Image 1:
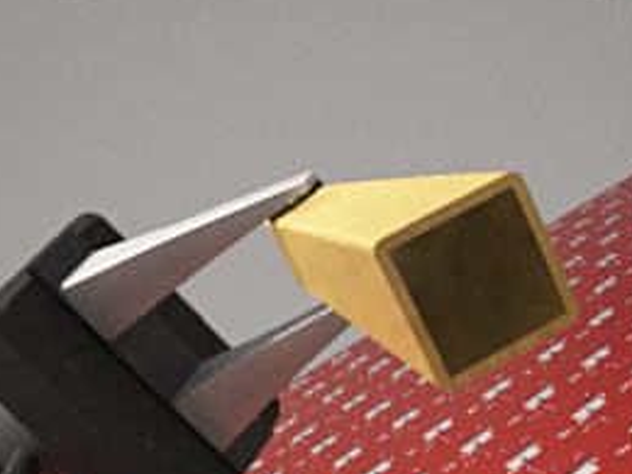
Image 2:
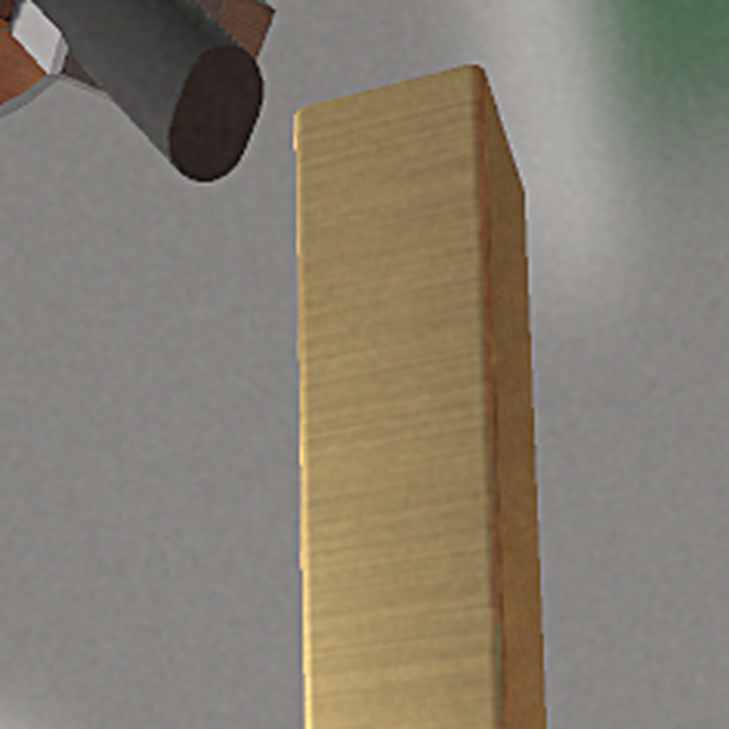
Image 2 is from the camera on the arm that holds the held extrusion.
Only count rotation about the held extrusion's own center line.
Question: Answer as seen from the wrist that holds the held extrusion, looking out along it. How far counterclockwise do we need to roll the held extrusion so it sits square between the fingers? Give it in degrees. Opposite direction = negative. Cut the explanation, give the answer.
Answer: -14

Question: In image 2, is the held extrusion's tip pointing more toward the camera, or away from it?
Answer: Away

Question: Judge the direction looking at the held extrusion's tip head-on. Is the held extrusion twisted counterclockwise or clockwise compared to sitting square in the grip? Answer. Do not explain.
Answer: Clockwise
